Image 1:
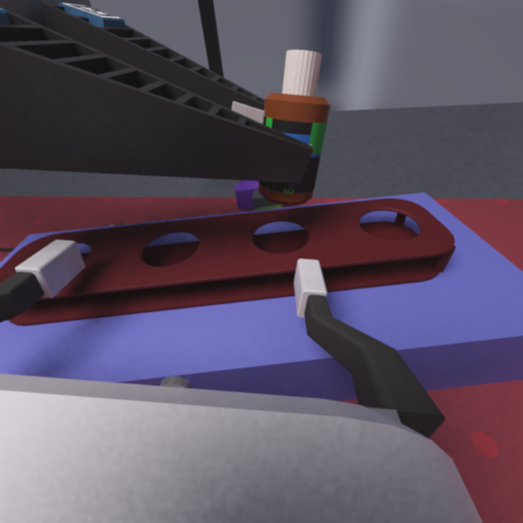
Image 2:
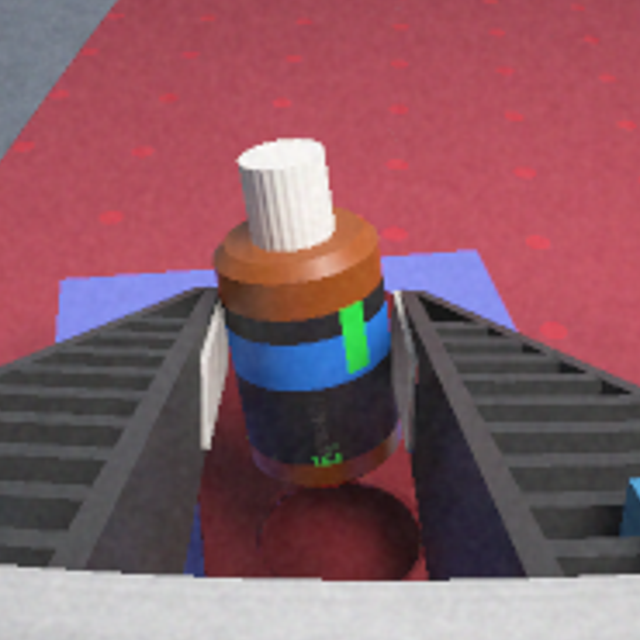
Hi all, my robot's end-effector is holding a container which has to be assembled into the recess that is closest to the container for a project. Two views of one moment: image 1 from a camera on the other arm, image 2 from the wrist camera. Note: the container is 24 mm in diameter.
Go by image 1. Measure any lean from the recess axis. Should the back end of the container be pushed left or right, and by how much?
Left, 8.6°
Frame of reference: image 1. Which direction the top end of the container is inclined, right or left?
It is inclined to the right.
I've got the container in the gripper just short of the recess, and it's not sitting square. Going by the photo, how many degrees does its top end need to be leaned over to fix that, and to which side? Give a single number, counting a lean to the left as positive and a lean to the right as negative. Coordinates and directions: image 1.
8.6°
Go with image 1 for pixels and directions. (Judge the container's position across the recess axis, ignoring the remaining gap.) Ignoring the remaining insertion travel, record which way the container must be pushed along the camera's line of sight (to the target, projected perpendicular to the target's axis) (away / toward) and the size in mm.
Toward, 2.8 mm
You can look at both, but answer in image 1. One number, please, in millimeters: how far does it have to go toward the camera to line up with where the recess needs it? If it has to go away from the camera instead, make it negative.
+2.8 mm
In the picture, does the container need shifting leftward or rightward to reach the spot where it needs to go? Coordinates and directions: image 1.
It needs shifting leftward.
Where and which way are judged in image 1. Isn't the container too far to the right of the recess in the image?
Yes
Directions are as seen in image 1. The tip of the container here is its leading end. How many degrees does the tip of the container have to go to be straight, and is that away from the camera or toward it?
8.6°, away from the camera
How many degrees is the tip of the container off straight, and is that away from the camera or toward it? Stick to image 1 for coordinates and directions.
8.6°, toward the camera
